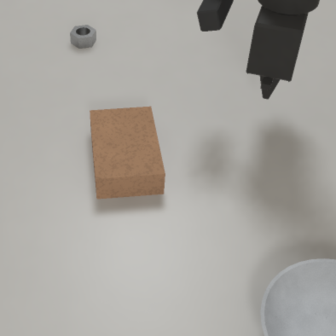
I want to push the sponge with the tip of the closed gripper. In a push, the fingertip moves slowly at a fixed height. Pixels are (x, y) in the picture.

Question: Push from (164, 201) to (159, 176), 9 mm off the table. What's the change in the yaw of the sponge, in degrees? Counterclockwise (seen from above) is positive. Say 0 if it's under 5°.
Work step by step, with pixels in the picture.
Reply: In the picture, it goes mostly up.
The center of mass is at (125, 150).
The push's line passes right of the center of mass.
Pushing up, right of the center of mass, turns it counterclockwise.
Answer: 11
